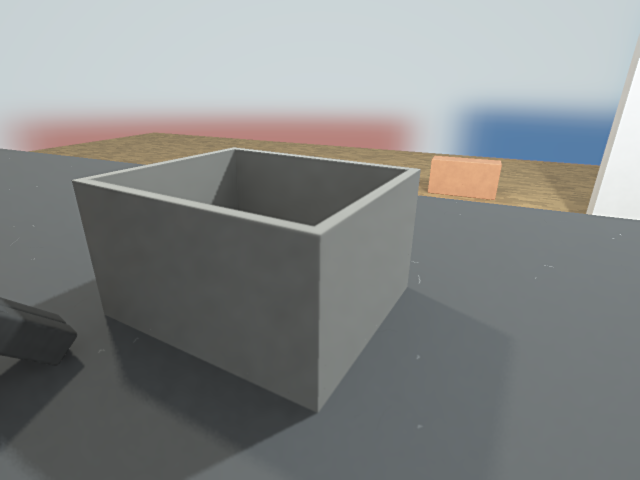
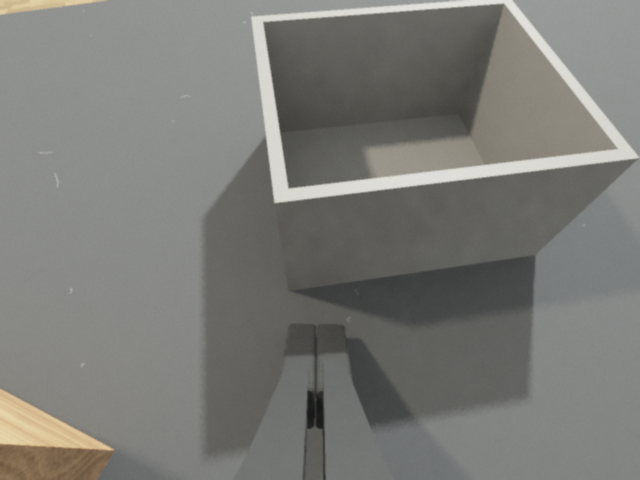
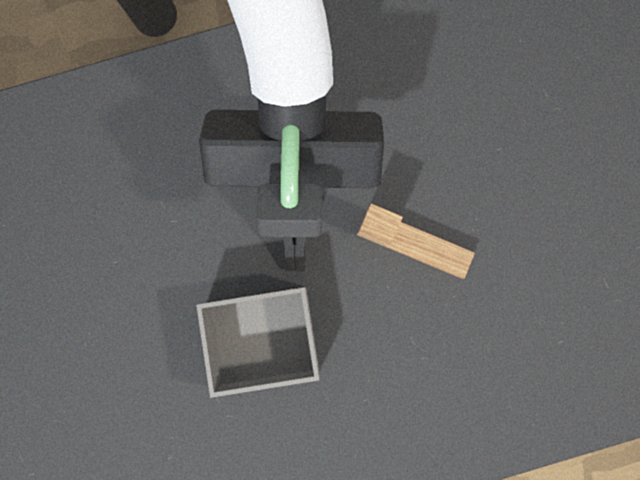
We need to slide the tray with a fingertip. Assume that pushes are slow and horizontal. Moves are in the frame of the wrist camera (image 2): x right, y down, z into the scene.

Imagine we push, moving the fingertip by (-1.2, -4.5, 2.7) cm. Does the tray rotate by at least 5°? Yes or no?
Yes

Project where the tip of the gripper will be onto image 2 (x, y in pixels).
(289, 217)

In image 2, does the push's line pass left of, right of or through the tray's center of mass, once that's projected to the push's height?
Left of it

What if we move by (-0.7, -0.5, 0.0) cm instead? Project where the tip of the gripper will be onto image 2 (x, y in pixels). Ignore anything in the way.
(295, 324)
